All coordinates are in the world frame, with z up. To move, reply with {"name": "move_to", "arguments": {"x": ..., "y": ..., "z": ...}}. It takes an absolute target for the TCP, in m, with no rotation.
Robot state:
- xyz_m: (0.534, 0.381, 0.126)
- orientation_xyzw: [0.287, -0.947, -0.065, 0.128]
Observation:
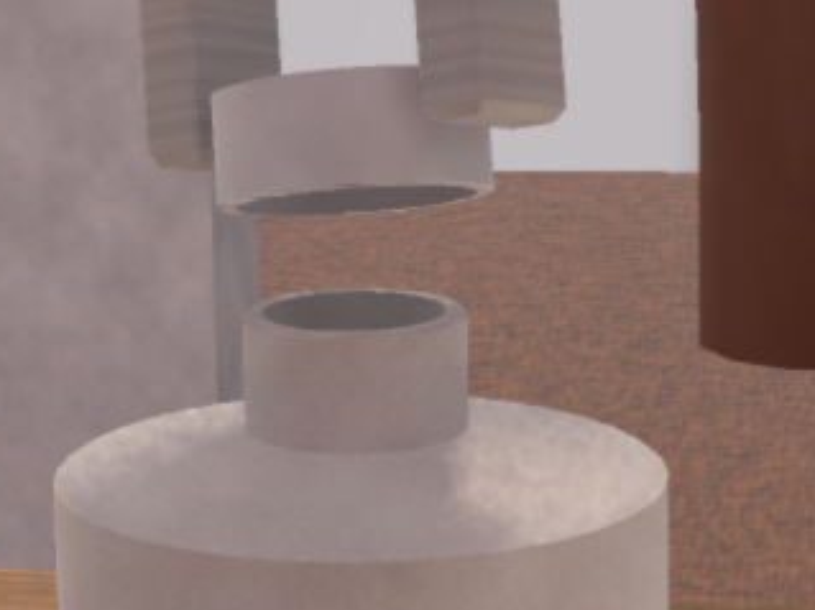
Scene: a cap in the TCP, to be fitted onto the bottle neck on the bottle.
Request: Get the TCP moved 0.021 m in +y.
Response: {"name": "move_to", "arguments": {"x": 0.534, "y": 0.402, "z": 0.126}}
